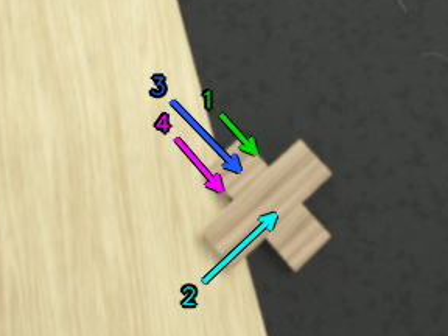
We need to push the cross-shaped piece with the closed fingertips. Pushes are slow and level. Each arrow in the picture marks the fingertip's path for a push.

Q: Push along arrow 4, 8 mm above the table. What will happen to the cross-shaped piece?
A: It slides, and turns counterclockwise by about 5° (seen from above).
